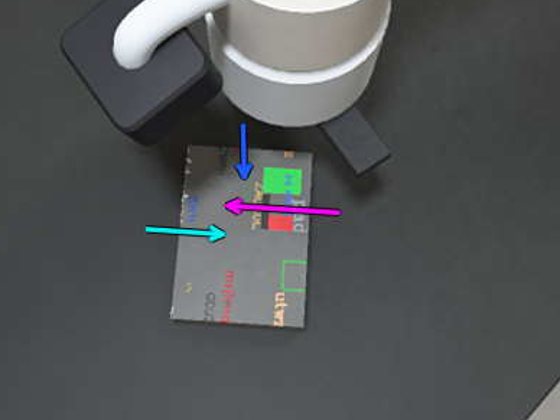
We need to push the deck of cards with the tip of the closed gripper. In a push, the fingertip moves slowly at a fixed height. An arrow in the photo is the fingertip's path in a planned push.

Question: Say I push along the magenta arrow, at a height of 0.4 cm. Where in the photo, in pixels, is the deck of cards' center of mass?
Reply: (244, 237)

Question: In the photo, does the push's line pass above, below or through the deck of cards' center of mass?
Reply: Above it

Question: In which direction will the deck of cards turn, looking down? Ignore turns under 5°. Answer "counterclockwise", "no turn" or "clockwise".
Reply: counterclockwise
